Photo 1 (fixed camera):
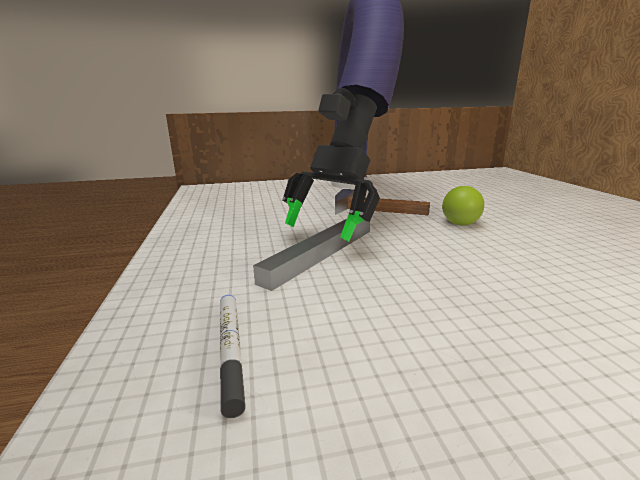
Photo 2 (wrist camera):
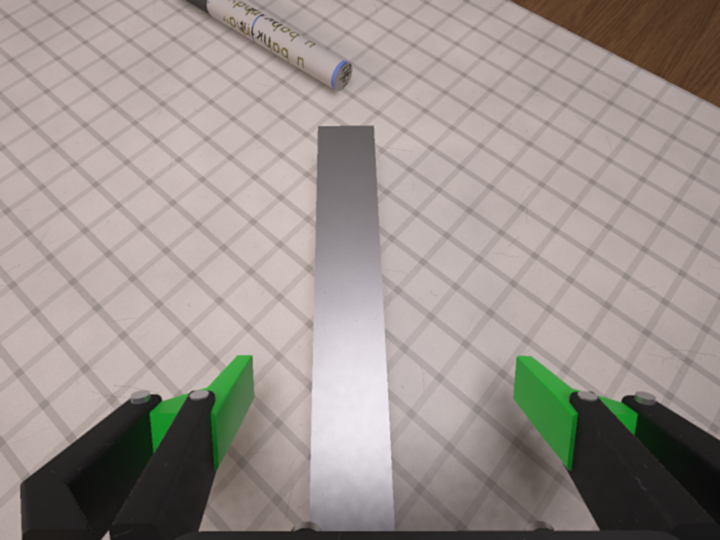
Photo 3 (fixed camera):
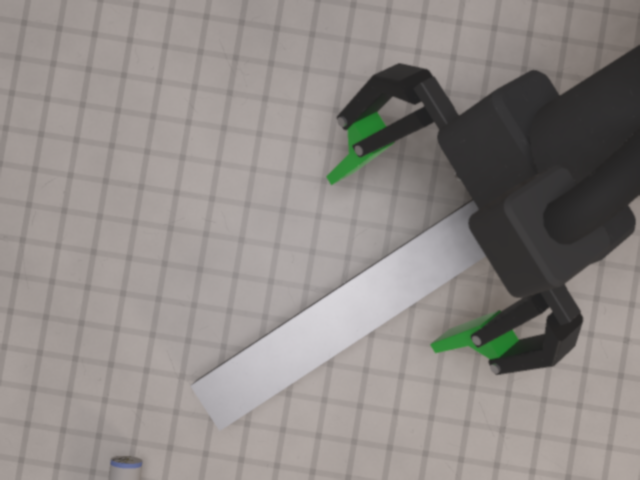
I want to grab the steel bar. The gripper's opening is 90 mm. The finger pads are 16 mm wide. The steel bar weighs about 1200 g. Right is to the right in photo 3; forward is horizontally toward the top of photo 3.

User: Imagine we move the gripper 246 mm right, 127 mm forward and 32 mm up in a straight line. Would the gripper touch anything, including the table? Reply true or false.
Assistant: false
